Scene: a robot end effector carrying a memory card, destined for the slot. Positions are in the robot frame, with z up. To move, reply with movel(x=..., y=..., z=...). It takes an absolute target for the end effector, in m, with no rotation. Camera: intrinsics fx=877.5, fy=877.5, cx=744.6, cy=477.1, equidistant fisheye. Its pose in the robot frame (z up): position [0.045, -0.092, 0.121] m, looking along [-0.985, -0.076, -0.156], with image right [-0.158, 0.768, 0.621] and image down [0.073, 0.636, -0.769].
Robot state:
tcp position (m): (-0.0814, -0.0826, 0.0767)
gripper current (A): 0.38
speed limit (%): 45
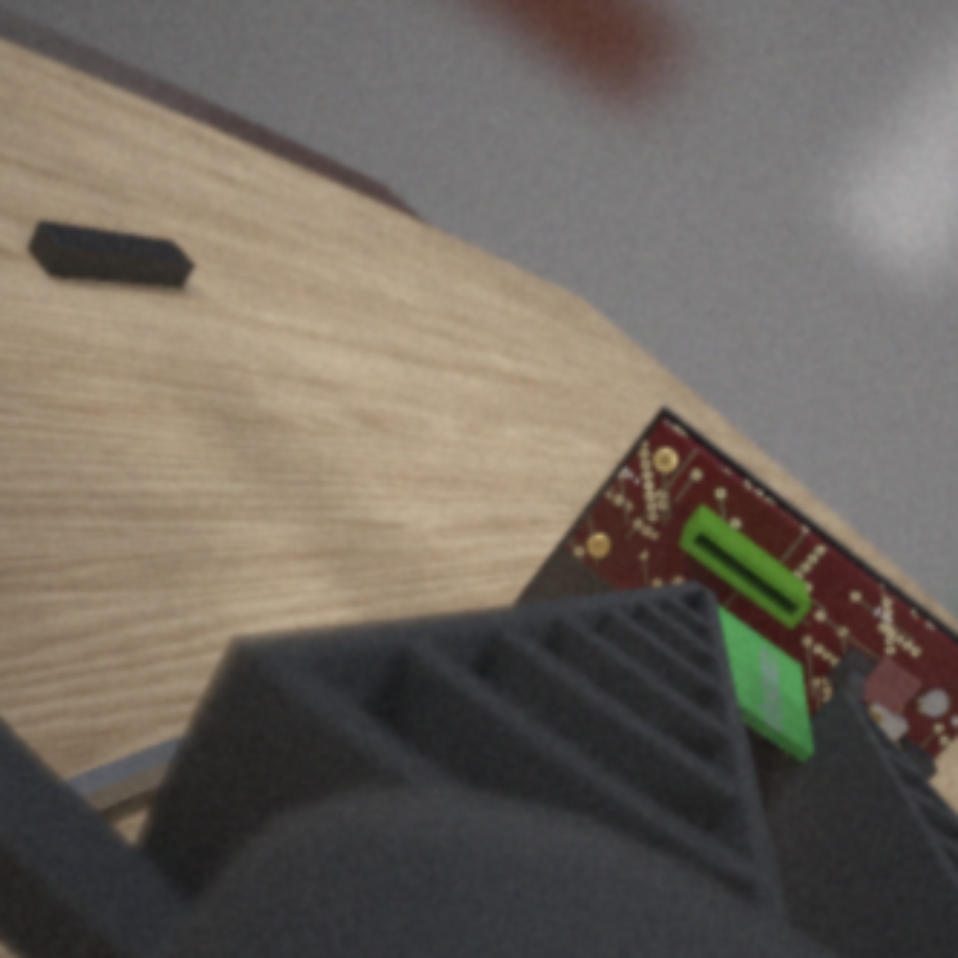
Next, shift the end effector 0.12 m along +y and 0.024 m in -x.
movel(x=-0.1054, y=0.0374, z=0.0767)

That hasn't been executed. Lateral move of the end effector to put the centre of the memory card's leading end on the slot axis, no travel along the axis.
movel(x=-0.0809, y=-0.0849, z=0.0804)
